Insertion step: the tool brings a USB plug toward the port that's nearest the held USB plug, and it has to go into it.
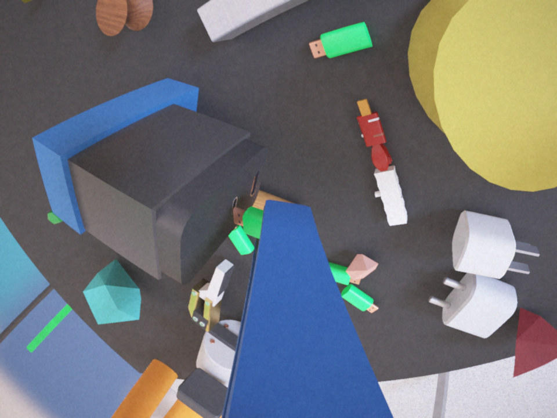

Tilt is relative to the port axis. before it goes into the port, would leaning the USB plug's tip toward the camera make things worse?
no

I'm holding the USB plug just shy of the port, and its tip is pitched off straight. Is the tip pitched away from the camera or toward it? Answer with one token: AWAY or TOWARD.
AWAY

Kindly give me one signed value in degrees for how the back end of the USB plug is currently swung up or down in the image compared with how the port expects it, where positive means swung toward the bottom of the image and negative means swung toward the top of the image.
-5°

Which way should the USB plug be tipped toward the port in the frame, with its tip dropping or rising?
rising

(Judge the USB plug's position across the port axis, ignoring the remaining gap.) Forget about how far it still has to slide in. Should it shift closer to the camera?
No

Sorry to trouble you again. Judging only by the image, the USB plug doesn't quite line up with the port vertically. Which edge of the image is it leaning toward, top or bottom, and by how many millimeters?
Bottom, 3.5 mm
